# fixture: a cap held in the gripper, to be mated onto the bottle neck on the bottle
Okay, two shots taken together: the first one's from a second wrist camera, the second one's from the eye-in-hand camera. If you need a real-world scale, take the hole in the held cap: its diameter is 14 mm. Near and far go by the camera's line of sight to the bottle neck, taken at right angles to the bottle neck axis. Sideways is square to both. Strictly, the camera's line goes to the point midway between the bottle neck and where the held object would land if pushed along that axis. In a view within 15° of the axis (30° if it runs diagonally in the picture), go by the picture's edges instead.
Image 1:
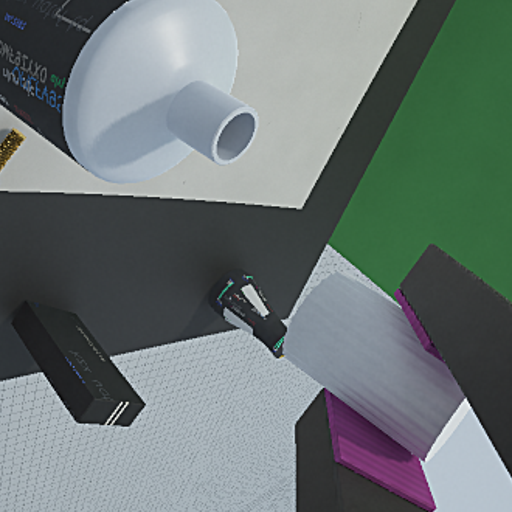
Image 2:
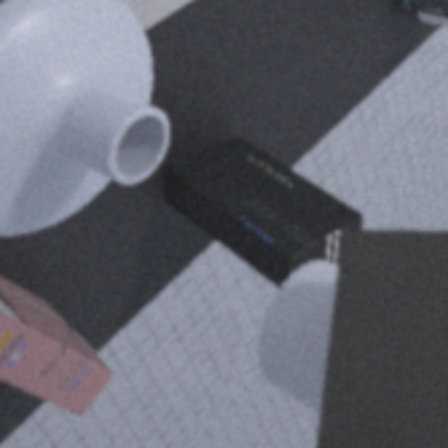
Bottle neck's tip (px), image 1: [236, 136]
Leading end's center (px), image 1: [317, 316]
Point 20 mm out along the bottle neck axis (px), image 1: [318, 189]
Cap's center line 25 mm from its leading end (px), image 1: [438, 402]
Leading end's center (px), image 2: [300, 321]
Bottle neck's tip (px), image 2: [141, 146]
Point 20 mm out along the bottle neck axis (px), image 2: [233, 185]
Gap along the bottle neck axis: 33.2 mm
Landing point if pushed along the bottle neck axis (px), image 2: [144, 242]
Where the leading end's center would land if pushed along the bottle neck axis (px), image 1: [183, 214]

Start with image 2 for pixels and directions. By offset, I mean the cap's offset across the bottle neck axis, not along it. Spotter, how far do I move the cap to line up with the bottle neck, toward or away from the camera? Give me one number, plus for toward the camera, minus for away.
+12.2 mm

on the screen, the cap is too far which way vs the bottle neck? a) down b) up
a

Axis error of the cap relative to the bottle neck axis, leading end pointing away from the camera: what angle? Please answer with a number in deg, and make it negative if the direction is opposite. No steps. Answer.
5.1

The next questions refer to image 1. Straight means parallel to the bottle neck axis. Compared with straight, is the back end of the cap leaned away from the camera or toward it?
Toward the camera

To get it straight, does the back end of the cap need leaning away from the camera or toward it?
Away from the camera
